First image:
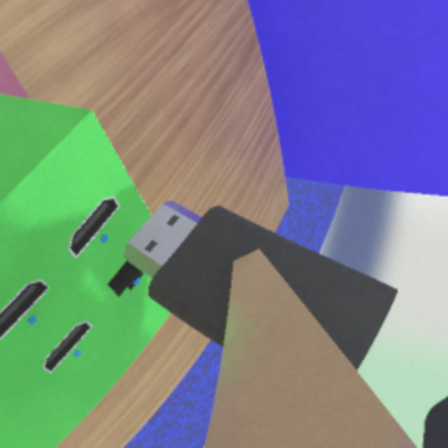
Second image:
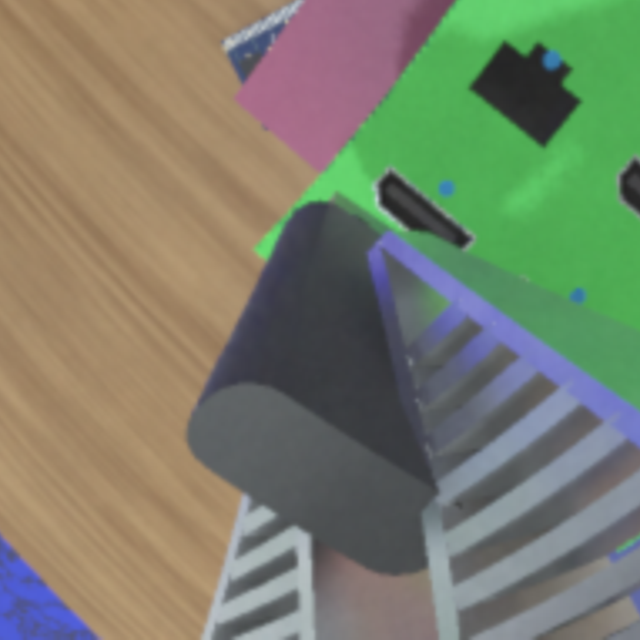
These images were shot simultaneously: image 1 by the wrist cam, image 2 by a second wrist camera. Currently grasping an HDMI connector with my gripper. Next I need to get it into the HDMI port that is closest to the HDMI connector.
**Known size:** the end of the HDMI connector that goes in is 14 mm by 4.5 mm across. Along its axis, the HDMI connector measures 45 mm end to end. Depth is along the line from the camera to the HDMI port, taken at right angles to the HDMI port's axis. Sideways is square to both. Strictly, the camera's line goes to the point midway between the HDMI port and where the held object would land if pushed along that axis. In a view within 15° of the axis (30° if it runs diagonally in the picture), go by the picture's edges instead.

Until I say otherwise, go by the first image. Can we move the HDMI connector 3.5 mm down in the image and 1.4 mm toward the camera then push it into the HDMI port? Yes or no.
No. Swing the HDMI connector's back end 11° up in the image and 8° toward the camera, pivoting on its leading end. Roll it 3° clockwise, as seen from its back end. Then make that move, and slide it straight in.
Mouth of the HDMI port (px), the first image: [93, 224]
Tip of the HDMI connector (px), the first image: [147, 227]
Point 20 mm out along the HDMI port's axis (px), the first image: [172, 257]
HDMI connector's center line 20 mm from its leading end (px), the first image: [236, 281]
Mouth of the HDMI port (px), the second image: [420, 217]
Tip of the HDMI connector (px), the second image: [373, 238]
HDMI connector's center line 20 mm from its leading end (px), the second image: [362, 317]
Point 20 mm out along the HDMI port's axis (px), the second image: [379, 293]
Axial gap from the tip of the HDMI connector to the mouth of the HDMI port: 11.7 mm
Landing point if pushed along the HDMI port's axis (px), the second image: [397, 199]
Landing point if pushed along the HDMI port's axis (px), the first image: [104, 210]
